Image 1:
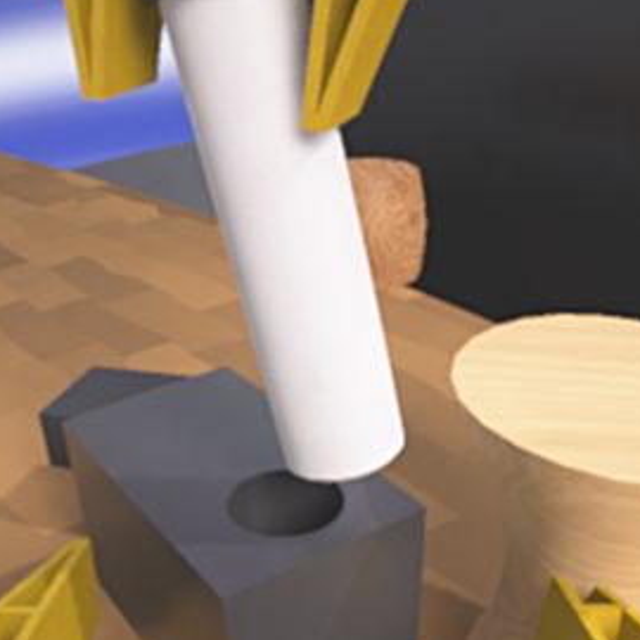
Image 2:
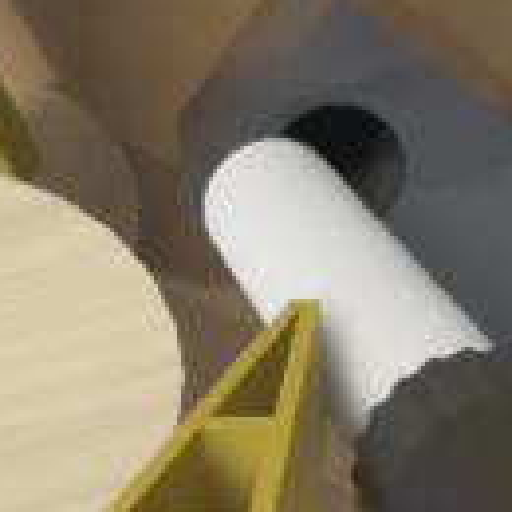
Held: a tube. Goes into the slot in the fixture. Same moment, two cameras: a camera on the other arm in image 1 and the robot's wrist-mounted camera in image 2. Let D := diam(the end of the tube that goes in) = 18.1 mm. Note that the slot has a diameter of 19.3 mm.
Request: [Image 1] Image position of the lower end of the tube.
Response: [345, 453]

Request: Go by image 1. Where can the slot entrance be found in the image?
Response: [285, 501]

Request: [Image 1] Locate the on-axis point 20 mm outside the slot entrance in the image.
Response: [278, 391]

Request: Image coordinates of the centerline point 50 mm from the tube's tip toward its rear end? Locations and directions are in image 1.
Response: [265, 127]

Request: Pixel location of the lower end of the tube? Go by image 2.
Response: [270, 202]

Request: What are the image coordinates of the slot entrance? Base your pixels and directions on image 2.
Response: [338, 170]

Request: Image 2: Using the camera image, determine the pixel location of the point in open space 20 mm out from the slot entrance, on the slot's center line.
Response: [353, 222]

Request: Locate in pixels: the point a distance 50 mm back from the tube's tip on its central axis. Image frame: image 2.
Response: [393, 362]

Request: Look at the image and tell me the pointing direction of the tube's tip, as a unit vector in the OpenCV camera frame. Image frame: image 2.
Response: [-0.38, -0.44, 0.81]

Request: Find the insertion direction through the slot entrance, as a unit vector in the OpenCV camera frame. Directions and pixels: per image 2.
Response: [-0.19, -0.47, 0.86]

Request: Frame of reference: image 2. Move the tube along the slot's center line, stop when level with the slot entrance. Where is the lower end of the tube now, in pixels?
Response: [265, 175]

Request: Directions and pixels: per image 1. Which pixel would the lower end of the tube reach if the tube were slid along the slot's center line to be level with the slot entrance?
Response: [346, 509]

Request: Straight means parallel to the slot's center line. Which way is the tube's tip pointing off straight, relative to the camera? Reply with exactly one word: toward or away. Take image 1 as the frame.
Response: toward

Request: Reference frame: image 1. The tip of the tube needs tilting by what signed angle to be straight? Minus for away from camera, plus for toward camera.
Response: -4°

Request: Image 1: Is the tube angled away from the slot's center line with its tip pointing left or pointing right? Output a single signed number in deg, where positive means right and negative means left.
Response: 11

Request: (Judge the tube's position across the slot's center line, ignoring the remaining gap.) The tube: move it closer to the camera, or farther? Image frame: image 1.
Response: Farther

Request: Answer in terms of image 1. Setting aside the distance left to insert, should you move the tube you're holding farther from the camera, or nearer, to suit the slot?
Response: Farther
